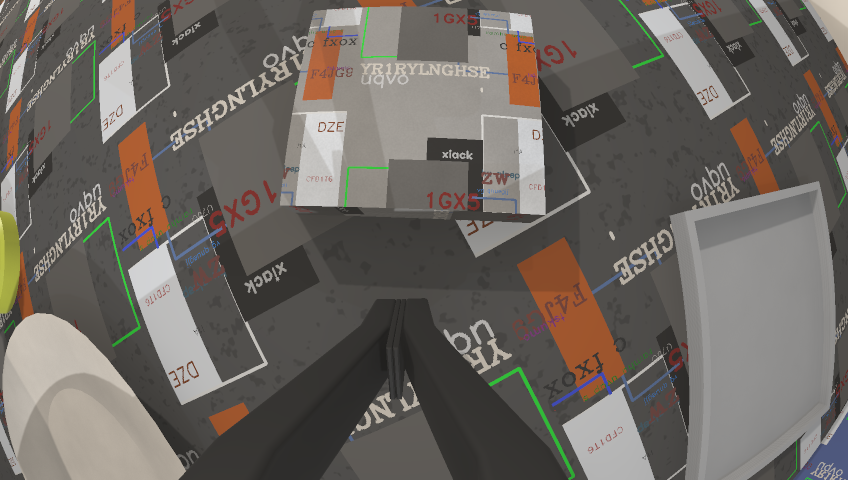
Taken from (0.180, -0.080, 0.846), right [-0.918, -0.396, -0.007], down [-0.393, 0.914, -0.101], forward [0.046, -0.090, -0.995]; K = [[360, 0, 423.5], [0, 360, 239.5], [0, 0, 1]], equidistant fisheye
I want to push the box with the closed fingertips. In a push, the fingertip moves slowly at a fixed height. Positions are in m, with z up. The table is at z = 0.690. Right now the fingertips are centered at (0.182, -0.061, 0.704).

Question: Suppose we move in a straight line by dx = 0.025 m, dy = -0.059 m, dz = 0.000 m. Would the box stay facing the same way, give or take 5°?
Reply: Yes.
